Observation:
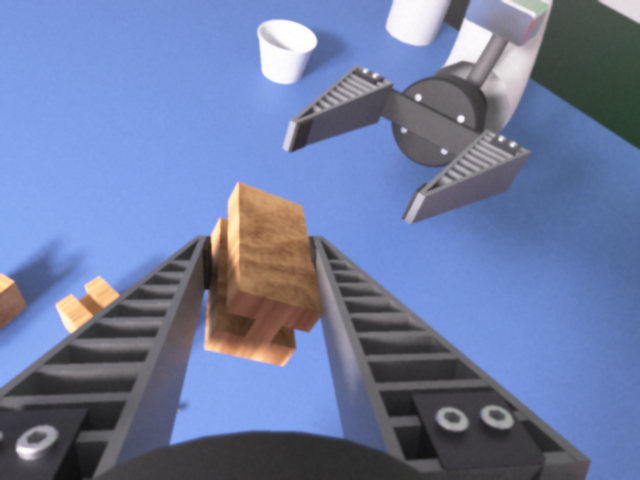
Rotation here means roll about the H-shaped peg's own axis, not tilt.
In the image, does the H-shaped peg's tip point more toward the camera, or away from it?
away
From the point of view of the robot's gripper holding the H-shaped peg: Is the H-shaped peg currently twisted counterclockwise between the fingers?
no
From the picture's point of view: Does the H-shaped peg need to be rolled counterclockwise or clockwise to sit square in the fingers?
counterclockwise
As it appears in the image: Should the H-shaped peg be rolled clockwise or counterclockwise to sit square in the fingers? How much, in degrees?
counterclockwise, 25 degrees
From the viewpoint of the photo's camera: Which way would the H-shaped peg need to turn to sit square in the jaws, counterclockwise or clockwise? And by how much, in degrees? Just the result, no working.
counterclockwise, 25 degrees
